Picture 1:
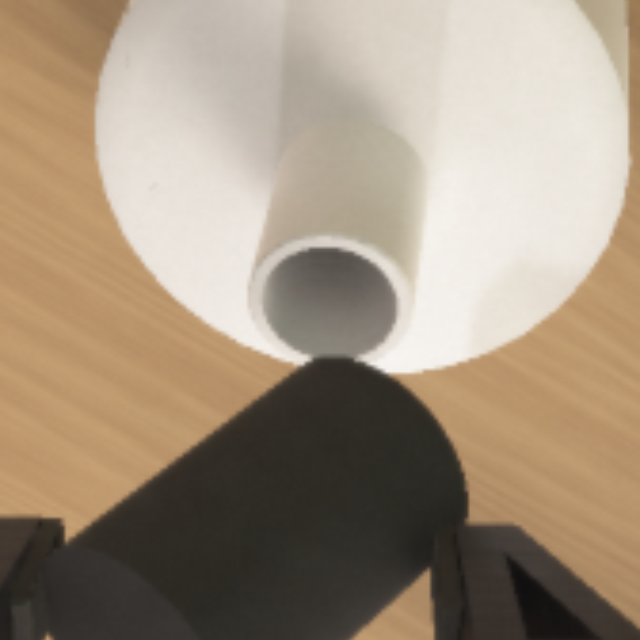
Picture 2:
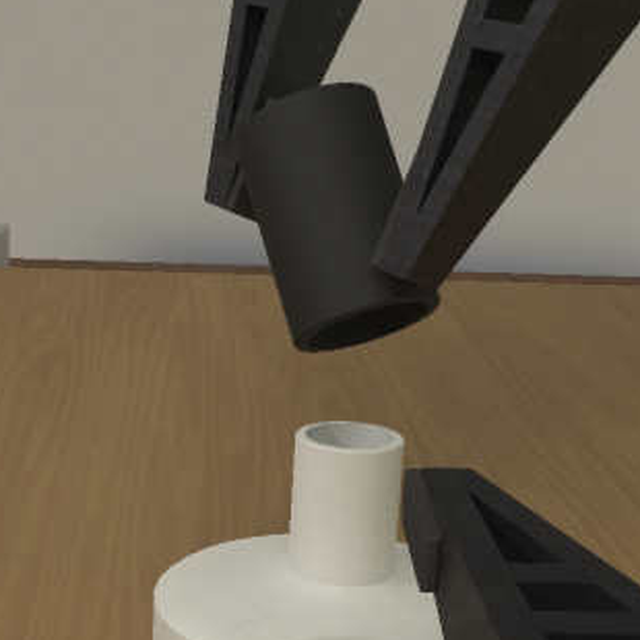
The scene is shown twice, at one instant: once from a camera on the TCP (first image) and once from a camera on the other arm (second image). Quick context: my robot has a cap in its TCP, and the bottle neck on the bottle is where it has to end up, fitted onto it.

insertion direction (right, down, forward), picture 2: [-0.03, 0.95, 0.32]
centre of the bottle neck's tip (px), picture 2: x=350, y=435
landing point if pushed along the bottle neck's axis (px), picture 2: x=358, y=449
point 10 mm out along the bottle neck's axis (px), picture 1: x=314, y=382
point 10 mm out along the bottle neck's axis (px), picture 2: x=355, y=356
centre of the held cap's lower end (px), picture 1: x=374, y=458
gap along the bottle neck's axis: 15 mm
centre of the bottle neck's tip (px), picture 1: x=329, y=305

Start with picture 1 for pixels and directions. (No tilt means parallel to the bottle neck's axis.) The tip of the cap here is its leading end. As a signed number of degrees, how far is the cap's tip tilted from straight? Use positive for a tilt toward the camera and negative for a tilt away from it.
+5°
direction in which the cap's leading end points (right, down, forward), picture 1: [0.63, -0.54, 0.56]
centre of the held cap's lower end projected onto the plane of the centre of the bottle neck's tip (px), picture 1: x=392, y=339
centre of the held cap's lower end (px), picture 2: x=367, y=326
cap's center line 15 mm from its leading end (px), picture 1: x=242, y=567

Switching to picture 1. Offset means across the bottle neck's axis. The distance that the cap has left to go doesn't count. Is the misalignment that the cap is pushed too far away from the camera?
Yes

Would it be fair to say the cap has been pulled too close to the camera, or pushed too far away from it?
pushed

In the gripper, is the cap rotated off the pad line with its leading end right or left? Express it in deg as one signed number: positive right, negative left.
38

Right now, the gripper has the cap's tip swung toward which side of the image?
Right

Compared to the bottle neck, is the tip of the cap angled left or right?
Right.

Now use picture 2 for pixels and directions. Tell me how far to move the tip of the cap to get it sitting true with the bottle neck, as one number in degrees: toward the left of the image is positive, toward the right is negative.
21°

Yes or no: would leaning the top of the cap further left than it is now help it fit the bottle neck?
no
